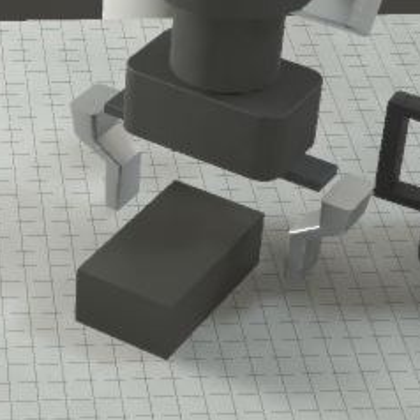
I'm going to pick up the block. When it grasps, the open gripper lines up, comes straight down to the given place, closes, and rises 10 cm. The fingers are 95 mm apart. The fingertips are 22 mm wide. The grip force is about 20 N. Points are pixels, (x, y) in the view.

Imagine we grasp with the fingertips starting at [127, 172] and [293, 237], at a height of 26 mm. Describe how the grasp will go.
It's held firmly, and lifts cleanly.
